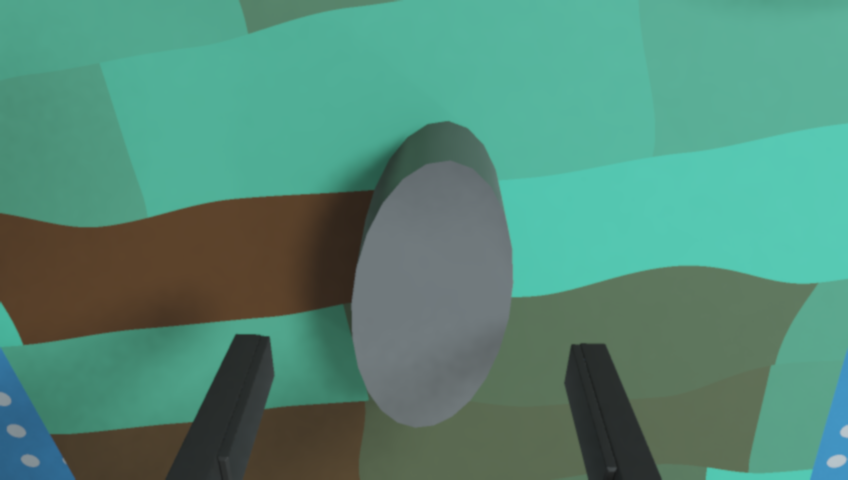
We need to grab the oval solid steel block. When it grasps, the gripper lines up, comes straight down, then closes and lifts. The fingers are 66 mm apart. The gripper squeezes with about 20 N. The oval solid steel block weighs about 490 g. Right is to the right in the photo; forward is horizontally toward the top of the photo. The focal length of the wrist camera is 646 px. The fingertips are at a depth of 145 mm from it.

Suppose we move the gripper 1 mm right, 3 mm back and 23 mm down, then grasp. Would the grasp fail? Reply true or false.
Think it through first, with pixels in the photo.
Open fingertips: (296, 303) and (552, 310)
Their height above the table: 21 mm
Way in: clear.
The fingers overlap it by 4 mm from their tips.
Width at the pads: 39 mm
Once gripped, the pads press on it head-on.
Weight: about 490 g
Center of mass: (430, 282), 2 mm horizontally from the middle of where it's gripped
The pads can hold that.
Answer: false
